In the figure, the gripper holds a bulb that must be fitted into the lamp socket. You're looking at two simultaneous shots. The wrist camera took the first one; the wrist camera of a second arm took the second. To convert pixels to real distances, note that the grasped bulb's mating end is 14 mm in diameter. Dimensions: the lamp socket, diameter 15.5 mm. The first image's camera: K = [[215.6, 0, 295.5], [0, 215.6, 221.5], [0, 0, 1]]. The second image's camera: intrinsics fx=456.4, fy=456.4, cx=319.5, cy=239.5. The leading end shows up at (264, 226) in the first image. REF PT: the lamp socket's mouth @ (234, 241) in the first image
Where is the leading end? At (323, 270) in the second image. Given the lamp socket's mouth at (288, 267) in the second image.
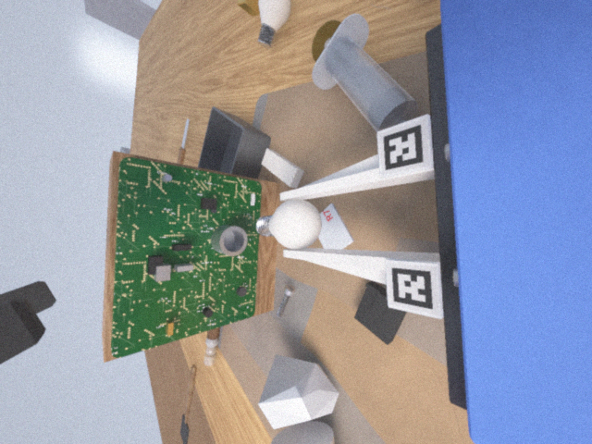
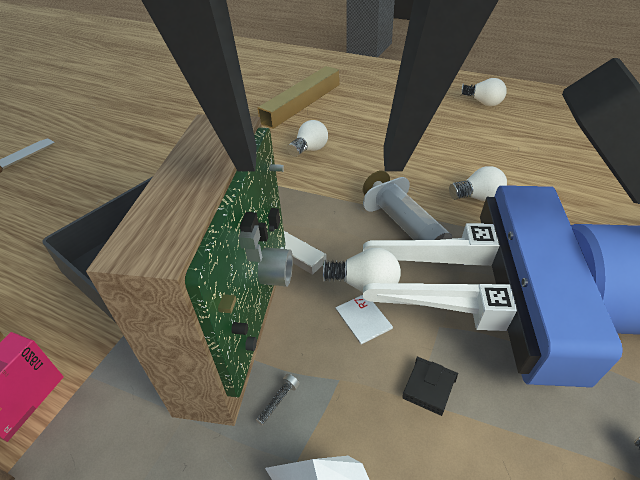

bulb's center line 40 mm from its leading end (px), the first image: (307, 223)
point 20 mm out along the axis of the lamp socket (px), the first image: (249, 244)
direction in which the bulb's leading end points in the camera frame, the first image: [-0.71, 0.05, 0.71]
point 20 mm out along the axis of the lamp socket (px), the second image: (323, 271)
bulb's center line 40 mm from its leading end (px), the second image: (390, 272)
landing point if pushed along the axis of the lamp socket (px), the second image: (294, 267)
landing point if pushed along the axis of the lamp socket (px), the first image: (250, 224)

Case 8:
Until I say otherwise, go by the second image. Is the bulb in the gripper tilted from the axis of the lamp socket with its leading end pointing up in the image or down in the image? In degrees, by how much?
down, 3°

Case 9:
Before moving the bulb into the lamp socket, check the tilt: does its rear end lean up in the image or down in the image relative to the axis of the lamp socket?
up

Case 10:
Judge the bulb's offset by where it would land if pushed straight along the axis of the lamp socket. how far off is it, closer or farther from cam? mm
farther, 17.3 mm

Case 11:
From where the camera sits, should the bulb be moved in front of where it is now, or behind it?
in front

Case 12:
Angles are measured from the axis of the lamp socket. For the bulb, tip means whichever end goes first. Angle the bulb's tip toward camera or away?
away

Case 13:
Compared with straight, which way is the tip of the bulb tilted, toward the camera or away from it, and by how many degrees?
Toward the camera, 5°

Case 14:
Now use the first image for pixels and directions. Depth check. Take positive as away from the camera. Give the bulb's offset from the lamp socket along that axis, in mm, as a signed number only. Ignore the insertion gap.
+10.7

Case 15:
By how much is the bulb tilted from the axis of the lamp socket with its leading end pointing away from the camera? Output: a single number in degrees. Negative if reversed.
-1
